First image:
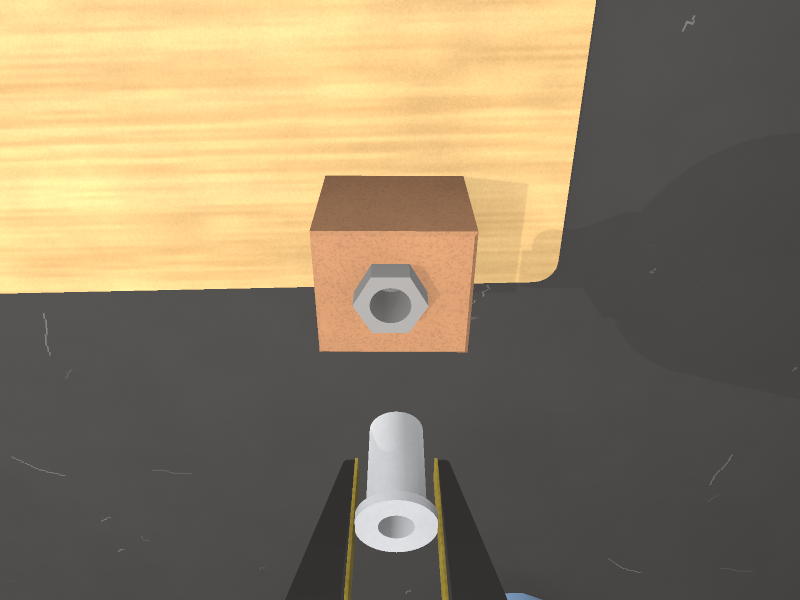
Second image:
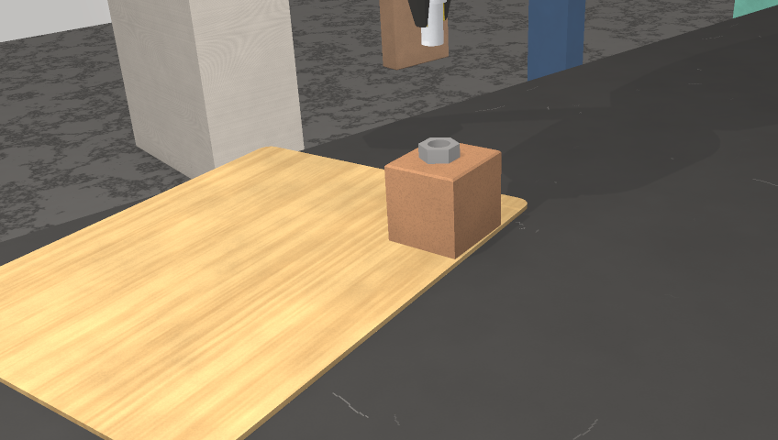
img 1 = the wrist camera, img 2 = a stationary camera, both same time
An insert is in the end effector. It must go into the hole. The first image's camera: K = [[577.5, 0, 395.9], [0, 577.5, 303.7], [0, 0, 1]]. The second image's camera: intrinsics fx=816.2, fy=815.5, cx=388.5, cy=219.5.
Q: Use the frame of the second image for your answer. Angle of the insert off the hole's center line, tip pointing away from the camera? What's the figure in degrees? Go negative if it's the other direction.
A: 1
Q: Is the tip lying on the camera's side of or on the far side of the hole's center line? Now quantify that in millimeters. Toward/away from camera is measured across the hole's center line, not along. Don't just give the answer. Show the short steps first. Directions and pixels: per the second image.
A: The second image: tip at [432, 43], hole at [438, 143]
The first image: tip at [396, 430], hole at [390, 306]
Let g be the gap along the axis, d the offset away from the second image's camera, and s the offset to the right in the second image
s ≈ -1.8 mm
In the second image it looks 52.2 mm out along the axis: 0.94 g + 0.34 d = 52.2
In the first image it looks 1.7 mm across the axis (right is positive): 0.82 d + 0.57 s = 1.7
Solving: g = 54.3 mm, d = 3.3 mm
=> 3.3 mm to the far side
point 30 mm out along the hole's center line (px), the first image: [389, 370]
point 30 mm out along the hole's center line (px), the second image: [437, 90]
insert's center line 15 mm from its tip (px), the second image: [432, 14]
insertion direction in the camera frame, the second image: [0.05, 0.90, 0.43]
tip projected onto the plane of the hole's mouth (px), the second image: [435, 141]
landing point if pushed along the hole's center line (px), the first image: [396, 296]
